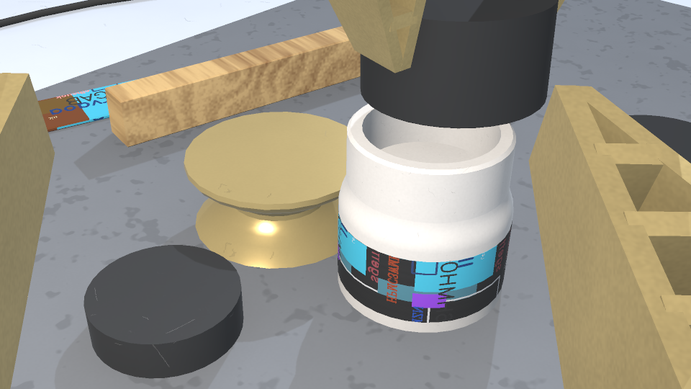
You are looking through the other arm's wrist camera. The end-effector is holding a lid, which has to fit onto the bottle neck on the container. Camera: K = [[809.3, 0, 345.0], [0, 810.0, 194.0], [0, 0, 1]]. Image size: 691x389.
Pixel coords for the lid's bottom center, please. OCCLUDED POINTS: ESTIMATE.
(452, 90)
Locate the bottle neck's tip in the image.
(431, 128)
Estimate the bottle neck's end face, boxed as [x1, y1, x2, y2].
[350, 92, 512, 169]
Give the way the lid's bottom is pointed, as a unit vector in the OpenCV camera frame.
[0.01, 0.87, 0.49]
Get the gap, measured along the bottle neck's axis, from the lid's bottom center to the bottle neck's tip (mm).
9.7 mm
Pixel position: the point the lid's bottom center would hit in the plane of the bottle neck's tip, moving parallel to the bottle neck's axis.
(449, 120)
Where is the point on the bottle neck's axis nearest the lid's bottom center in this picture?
(433, 97)
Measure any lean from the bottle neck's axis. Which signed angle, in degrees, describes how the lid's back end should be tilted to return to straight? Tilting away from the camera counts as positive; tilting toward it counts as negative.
-3.5°
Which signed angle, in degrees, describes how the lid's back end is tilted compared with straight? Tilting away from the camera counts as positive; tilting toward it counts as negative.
+3.5°
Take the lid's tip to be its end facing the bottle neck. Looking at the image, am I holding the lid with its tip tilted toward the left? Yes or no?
No
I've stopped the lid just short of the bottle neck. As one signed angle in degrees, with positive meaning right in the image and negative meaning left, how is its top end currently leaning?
-1.7°
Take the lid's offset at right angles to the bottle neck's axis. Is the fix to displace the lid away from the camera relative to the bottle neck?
No
